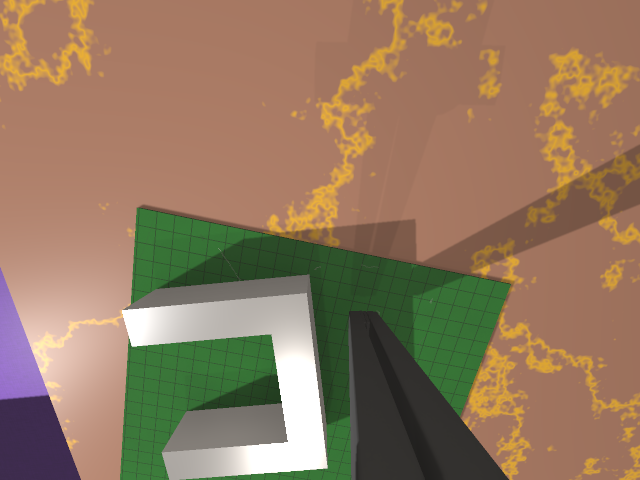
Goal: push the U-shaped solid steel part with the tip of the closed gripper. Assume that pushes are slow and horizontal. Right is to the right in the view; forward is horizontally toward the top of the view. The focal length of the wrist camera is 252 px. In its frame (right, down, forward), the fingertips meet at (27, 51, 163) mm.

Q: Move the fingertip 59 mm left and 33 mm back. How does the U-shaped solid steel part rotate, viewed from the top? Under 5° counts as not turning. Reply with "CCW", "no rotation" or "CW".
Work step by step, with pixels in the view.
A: The push goes from (362, 318) to (272, 363).
In the view, it goes mostly left.
The center of mass is at (256, 375).
The push's line passes through the center of mass.
Pushing left, through the center of mass, slides it with almost no turn.
Answer: no rotation

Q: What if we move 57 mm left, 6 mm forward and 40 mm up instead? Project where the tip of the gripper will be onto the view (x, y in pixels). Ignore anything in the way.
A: (257, 349)

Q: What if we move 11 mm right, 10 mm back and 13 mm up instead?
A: (383, 345)

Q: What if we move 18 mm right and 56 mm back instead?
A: (385, 393)
